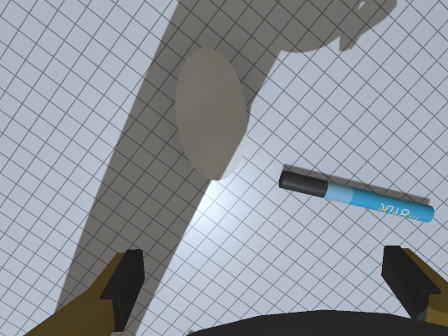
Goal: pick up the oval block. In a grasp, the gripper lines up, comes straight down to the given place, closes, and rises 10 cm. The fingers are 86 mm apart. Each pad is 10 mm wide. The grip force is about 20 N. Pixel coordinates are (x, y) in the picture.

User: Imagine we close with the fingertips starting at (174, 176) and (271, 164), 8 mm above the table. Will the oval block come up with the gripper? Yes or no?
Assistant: No
